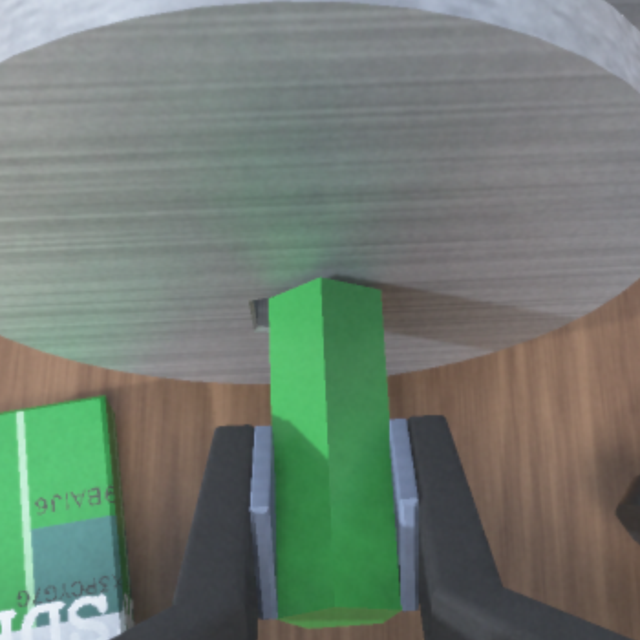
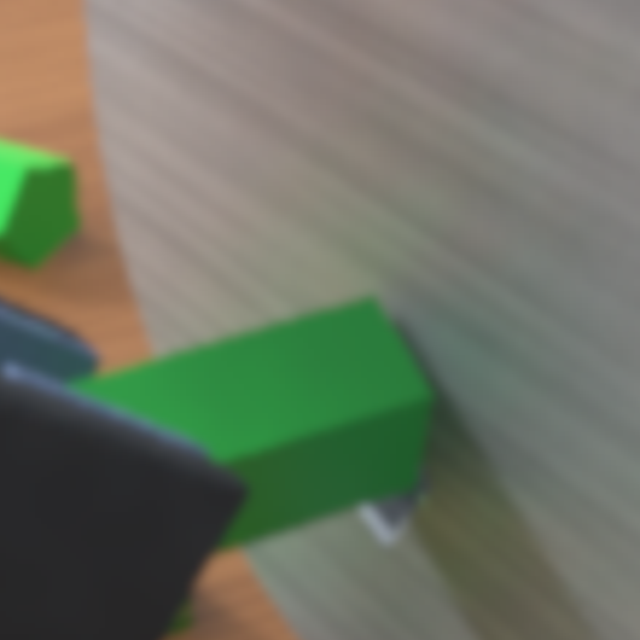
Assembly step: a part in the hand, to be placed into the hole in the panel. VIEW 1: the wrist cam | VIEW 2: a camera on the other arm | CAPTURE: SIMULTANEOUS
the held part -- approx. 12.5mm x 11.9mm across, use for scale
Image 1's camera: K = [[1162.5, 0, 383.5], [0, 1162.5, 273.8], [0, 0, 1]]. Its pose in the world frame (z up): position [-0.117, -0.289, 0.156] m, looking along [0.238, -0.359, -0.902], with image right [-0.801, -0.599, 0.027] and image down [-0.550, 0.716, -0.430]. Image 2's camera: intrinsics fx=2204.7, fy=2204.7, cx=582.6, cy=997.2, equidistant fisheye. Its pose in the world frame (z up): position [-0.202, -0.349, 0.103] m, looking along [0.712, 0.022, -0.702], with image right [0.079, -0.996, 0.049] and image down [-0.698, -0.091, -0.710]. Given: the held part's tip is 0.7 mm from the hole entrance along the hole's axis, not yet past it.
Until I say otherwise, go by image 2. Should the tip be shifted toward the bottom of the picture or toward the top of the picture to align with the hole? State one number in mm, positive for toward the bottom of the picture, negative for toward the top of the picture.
2.6

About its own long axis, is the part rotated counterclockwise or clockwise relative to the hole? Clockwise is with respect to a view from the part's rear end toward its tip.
Counterclockwise

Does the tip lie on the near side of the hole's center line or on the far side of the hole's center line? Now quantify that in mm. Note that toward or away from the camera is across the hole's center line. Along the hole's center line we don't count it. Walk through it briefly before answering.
Image 2: tip at x=379, y=391, hole at x=367, y=437
Image 1: tip at x=326, y=301, hole at x=303, y=314
Let g be the gap along the axis, d the offset away from image 2's camera, and s the offset downward in image 2
s ≈ -2.6 mm
In image 2 it looks -1.6 mm out along the axis: 0.9 g + 0.45 d = -1.6
In image 1 it looks 2.6 mm across the axis (right is positive): -0.82 d + 0.57 s = 2.6
Solving: g = 0.7 mm, d = -5.0 mm
Final answer: Near side, 5.0 mm
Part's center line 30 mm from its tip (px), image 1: x=338, y=570
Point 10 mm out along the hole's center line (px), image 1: x=306, y=395
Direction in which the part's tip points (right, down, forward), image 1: [-0.06, -0.90, 0.43]
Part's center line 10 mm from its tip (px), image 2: x=237, y=435
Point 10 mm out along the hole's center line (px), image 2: x=230, y=481
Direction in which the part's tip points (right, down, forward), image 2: [0.81, -0.38, 0.44]
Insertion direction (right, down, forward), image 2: [0.81, -0.38, 0.44]
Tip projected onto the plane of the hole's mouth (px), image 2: x=389, y=388
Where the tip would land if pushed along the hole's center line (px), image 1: x=326, y=295
